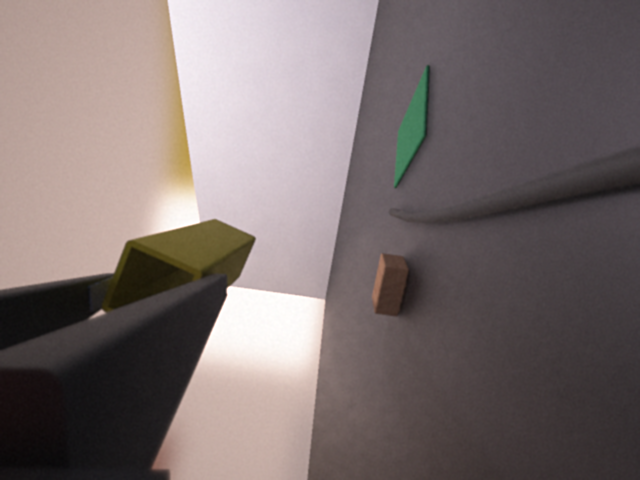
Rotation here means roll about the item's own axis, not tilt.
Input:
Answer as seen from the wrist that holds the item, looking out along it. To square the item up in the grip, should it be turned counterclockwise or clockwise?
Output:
counterclockwise
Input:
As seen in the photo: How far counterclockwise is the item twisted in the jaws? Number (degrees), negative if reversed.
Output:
-24
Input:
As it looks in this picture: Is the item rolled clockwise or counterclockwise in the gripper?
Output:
clockwise
